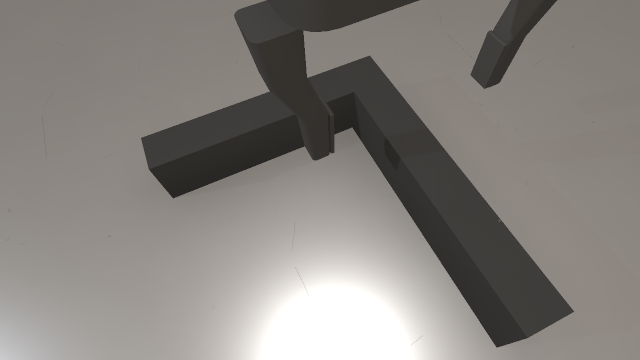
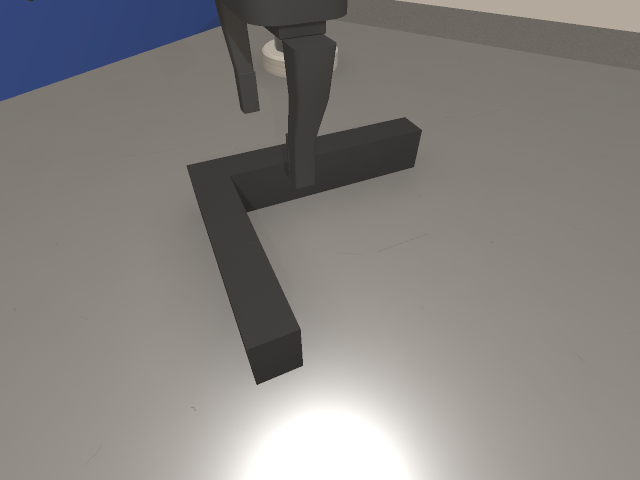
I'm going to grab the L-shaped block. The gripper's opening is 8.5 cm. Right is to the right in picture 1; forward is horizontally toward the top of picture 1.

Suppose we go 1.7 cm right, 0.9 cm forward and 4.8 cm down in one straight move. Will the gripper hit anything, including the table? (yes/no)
yes
